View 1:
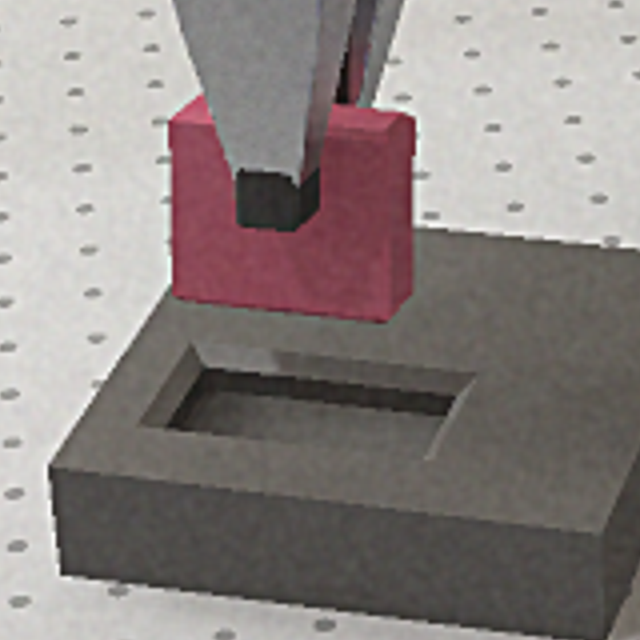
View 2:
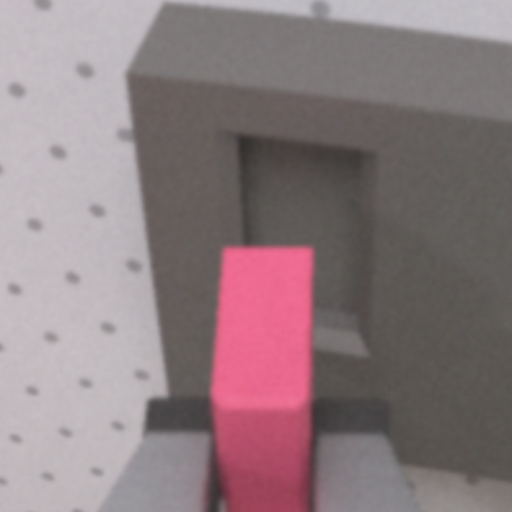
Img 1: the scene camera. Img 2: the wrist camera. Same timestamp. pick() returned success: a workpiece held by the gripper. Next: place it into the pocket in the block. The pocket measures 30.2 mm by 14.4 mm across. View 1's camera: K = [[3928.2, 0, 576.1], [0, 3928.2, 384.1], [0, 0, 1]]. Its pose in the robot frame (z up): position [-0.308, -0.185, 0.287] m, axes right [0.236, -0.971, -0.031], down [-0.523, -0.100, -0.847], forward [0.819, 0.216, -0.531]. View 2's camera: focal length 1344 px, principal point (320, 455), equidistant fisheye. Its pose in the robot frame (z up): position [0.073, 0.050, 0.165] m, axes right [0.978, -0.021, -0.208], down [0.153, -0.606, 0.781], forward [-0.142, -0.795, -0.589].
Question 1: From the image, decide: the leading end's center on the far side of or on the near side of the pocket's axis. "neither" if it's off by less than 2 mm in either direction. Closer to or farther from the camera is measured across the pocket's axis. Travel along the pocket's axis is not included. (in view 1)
neither
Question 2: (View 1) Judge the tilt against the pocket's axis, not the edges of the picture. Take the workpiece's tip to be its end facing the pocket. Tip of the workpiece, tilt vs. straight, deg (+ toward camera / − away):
11°
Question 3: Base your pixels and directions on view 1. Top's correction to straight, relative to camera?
11° toward the camera.
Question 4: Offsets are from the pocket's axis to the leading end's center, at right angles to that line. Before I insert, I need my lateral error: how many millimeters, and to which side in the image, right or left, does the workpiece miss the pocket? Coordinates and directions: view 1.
0.8 mm, left
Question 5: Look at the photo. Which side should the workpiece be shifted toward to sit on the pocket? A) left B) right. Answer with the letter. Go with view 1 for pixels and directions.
B
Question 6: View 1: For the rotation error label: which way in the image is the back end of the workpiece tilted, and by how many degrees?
Right, 4°
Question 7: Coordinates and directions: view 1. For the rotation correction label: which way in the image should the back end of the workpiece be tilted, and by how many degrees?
Left, 4°
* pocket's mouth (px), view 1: (308, 399)
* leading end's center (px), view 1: (293, 301)
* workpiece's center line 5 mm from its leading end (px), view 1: (293, 258)
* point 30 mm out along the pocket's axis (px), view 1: (290, 163)
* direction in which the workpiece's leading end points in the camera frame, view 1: [-0.02, 0.93, 0.36]
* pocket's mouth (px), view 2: (297, 250)
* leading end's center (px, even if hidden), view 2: (271, 322)
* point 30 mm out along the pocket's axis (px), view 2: (234, 446)
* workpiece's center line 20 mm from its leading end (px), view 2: (264, 464)
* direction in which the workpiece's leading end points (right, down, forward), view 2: [0.01, -0.80, 0.60]
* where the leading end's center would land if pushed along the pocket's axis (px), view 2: (296, 245)
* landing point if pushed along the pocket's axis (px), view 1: (301, 398)
